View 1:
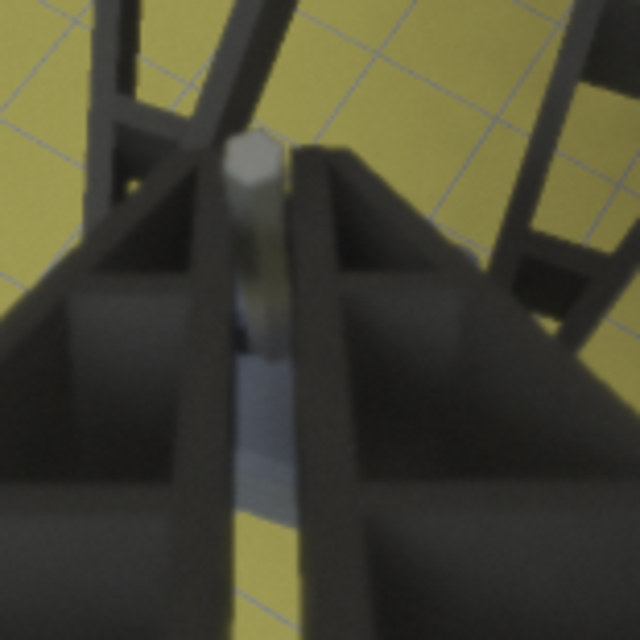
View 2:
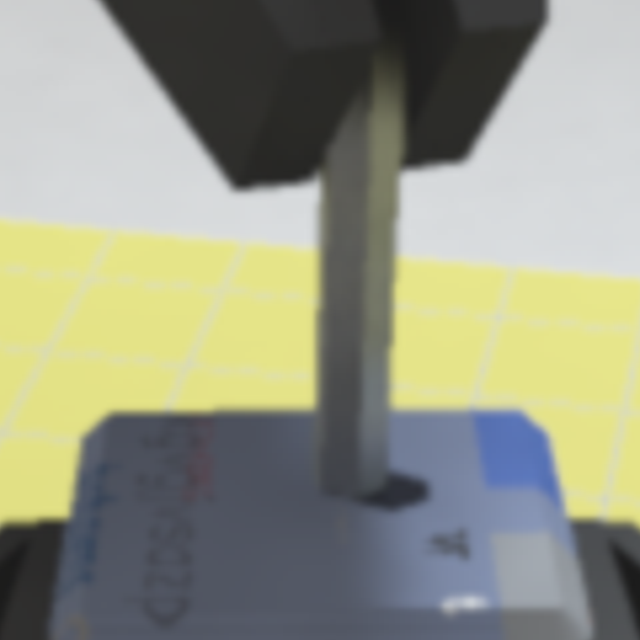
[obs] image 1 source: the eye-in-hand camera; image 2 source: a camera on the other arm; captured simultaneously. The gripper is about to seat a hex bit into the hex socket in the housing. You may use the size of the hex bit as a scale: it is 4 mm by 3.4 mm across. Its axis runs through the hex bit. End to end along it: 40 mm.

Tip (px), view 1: (273, 342)
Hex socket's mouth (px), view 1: (251, 331)
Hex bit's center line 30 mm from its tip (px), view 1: (260, 211)
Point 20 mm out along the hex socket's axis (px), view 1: (248, 245)
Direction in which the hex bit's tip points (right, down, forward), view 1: [0.04, 0.35, 0.94]
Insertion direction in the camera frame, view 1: [0.01, 0.37, 0.93]
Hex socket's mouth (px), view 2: (390, 490)
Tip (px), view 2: (349, 484)
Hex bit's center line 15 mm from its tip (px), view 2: (358, 197)
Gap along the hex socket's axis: 0 mm
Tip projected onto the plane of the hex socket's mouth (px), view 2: (349, 487)
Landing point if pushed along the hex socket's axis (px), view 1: (273, 342)
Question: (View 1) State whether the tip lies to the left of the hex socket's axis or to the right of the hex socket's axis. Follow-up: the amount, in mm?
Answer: Right, 2 mm
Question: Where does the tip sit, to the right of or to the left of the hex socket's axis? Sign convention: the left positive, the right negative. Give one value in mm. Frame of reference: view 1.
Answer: -2
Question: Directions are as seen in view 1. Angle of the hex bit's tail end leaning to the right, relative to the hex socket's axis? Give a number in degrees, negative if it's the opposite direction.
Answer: -2
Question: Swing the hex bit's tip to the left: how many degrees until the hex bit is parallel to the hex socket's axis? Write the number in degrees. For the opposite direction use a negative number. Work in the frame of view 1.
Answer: 2
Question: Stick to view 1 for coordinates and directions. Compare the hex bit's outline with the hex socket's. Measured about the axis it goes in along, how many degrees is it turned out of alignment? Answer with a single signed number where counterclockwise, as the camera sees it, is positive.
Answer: +11 degrees
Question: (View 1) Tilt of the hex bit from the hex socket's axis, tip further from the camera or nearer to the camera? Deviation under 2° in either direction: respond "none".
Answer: none
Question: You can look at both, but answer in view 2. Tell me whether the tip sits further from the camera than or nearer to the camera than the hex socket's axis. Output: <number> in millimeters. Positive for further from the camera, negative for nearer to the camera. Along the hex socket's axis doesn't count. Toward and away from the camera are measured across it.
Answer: 0
